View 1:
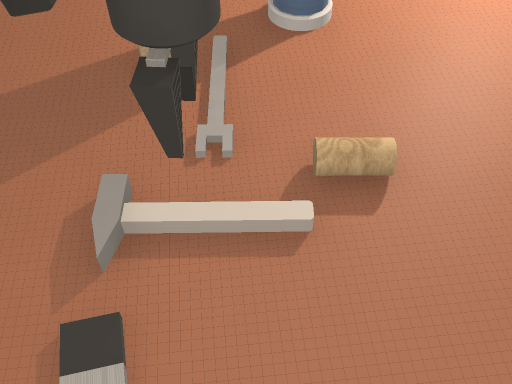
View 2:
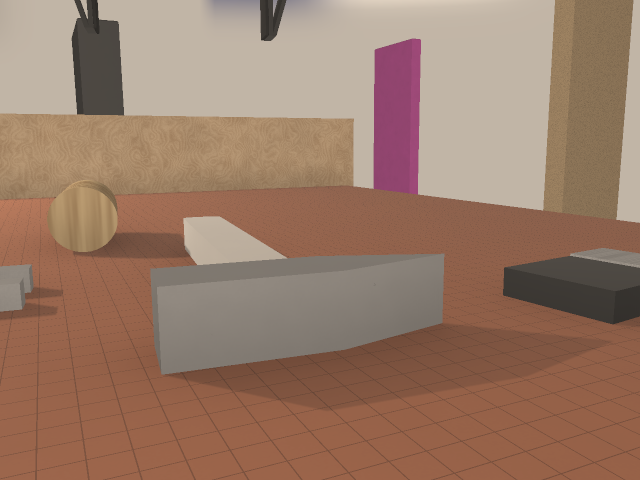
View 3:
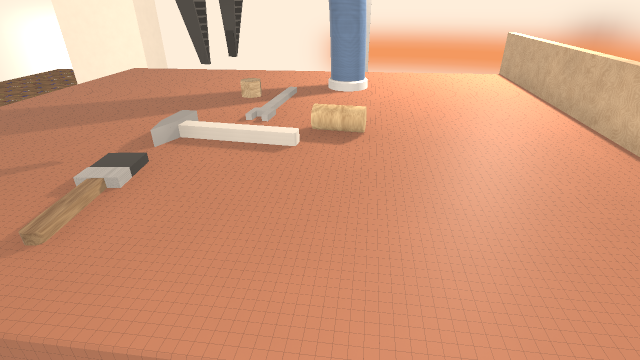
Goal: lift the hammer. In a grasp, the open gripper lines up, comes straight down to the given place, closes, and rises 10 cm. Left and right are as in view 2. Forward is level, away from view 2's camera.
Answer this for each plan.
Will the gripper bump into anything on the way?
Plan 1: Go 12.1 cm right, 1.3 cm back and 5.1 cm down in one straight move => No
